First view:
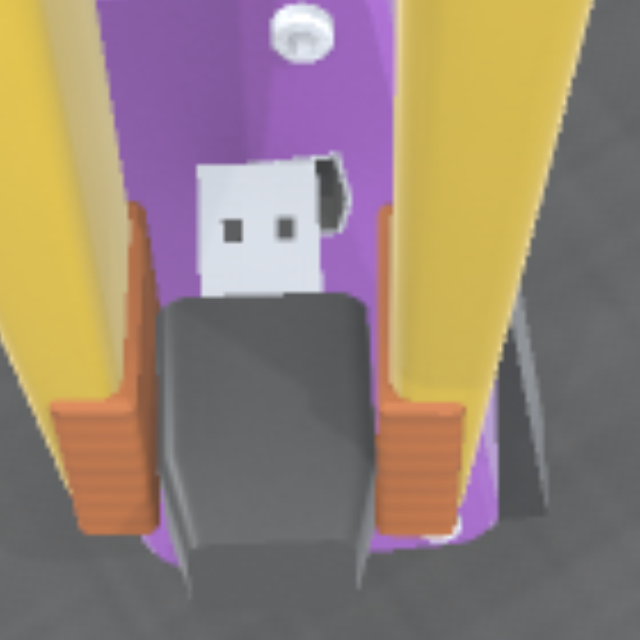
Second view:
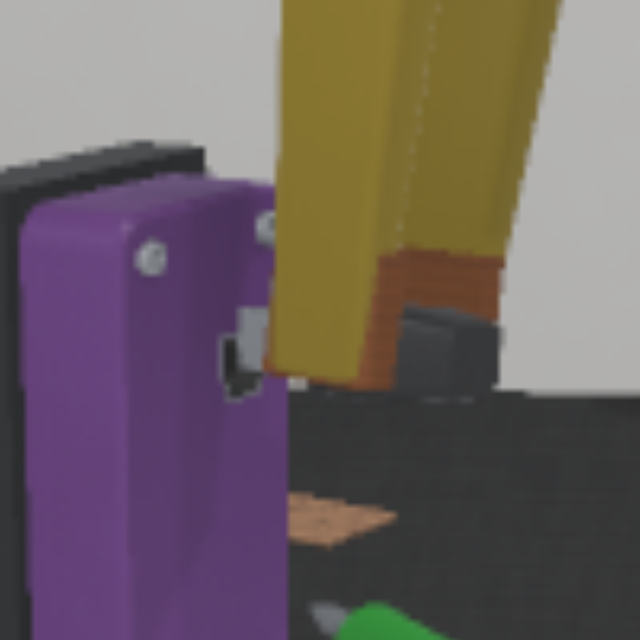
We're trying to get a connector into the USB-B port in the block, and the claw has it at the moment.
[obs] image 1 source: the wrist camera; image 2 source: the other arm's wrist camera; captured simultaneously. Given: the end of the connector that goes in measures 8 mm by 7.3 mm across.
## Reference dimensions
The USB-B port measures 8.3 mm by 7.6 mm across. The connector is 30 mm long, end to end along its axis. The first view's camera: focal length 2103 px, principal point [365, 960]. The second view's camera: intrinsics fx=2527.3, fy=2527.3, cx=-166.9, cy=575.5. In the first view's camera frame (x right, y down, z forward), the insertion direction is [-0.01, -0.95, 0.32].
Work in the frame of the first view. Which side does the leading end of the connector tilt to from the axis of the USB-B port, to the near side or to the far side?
Far side

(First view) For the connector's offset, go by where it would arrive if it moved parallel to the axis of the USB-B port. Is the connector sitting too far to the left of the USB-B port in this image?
Yes

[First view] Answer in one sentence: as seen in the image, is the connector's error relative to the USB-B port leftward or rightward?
Its error is leftward.

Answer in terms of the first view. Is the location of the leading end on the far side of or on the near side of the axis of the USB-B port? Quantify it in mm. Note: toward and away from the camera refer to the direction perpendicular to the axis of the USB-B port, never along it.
Near side, 4 mm

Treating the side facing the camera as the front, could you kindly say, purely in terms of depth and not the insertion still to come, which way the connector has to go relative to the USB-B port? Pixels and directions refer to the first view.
Toward the back

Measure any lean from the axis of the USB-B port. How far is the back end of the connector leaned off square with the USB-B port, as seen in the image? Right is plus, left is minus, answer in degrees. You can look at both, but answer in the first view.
2°

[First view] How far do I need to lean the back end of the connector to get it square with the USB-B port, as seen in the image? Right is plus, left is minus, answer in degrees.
-2°

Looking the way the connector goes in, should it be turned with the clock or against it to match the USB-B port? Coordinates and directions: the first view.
Against it

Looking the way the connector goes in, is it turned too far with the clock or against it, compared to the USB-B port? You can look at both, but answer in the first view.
With it

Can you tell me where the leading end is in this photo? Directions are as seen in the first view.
[259, 197]

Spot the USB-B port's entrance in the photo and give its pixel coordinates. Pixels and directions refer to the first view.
[287, 200]

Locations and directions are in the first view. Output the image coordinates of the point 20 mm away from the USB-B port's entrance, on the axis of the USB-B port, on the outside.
[286, 444]

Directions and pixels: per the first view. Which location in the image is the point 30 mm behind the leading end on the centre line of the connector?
[272, 576]

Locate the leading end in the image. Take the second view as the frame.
[255, 337]

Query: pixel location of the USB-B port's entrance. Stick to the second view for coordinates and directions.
[244, 364]

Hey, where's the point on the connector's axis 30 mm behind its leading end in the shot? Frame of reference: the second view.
[475, 361]

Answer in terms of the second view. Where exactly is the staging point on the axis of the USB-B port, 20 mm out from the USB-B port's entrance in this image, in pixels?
[381, 385]

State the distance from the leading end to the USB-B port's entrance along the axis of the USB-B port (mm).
3 mm

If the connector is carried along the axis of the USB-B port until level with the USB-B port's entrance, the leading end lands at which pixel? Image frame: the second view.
[238, 335]

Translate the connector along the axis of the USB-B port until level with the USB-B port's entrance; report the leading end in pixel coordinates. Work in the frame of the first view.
[259, 166]

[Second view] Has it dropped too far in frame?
No

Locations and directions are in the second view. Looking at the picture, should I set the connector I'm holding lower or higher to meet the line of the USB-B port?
lower
